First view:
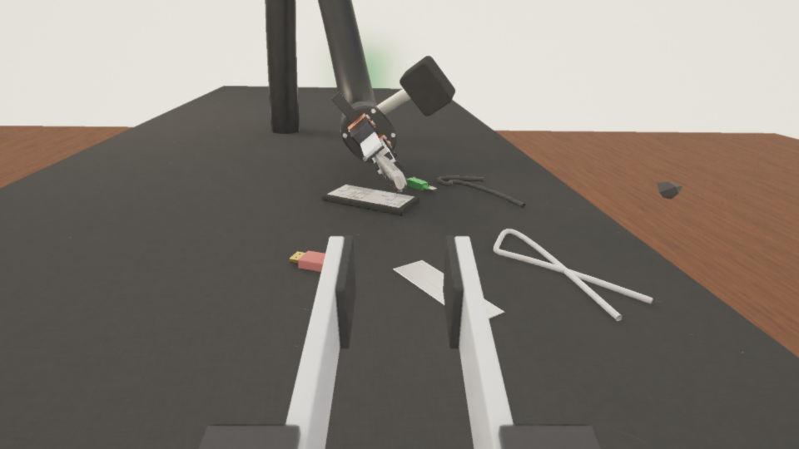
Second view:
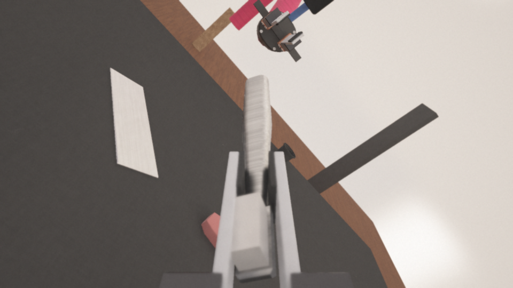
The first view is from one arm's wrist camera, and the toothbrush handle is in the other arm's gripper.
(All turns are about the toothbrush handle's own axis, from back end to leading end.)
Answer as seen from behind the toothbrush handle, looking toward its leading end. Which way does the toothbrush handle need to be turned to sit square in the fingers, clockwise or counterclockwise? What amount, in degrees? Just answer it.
18° clockwise
